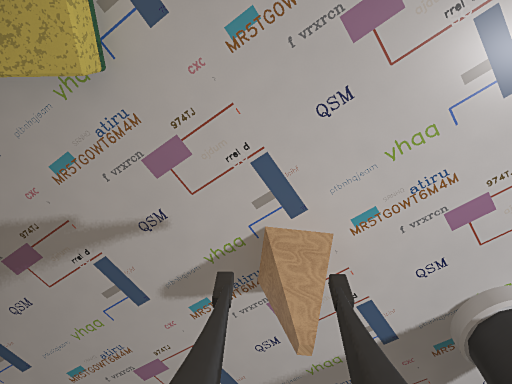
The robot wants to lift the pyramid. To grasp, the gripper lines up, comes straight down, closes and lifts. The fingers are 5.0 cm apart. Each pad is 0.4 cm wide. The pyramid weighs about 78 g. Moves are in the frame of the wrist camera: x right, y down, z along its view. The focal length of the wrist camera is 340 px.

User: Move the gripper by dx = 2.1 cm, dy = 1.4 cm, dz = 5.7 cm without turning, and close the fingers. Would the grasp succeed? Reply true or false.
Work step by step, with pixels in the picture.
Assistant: Open fingertips: [269, 275] and [341, 277]
Their height above the table: 5.7 cm
Way in: clear.
Between the pads: nothing. They close 0.8 cm to the side of it.
Answer: false

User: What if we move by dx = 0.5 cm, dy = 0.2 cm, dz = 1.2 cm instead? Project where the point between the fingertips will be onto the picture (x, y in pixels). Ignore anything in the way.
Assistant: [288, 275]

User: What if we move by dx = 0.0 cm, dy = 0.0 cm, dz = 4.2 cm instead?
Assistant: [276, 261]

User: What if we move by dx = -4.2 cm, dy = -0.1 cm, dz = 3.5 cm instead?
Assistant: [211, 262]

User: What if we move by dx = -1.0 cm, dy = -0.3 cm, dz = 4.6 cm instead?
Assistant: [261, 255]

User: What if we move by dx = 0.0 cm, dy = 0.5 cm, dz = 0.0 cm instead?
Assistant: [281, 288]

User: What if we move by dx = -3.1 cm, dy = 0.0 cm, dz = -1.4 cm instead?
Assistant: [219, 284]

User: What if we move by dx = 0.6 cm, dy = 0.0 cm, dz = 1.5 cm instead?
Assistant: [289, 271]

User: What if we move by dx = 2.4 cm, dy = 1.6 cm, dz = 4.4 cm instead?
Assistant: [312, 285]
